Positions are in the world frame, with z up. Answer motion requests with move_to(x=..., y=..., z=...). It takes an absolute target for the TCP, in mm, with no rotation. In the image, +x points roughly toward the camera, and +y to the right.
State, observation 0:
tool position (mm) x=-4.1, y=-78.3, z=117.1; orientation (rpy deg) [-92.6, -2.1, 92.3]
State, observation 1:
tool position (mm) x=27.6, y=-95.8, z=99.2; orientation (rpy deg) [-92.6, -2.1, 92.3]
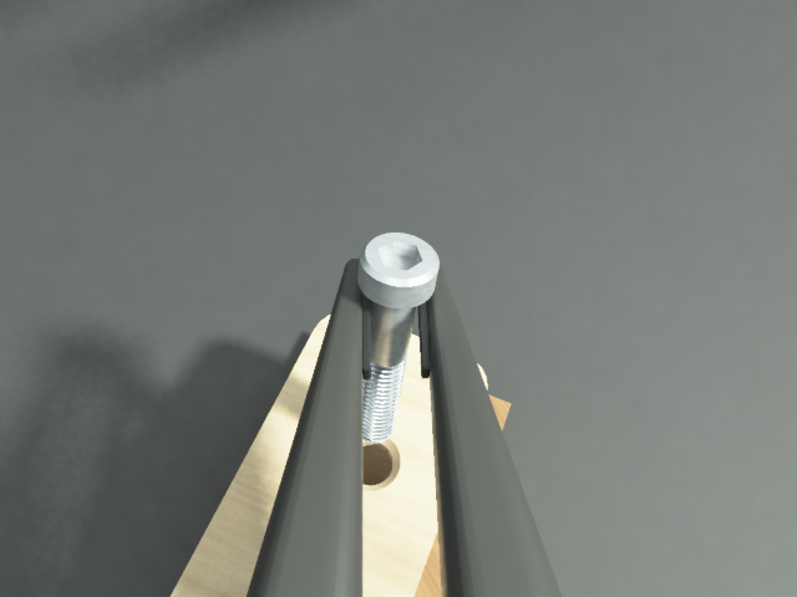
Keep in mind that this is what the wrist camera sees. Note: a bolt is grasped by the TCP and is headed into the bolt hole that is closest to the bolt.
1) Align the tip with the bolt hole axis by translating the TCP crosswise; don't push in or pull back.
move_to(x=34.2, y=-96.3, z=99.2)
